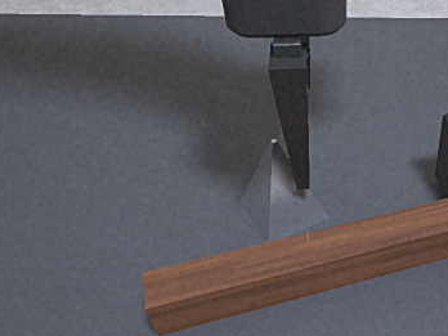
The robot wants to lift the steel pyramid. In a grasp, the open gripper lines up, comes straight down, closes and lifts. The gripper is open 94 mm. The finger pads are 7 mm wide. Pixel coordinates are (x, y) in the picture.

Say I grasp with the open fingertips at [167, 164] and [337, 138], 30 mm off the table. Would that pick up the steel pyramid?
No
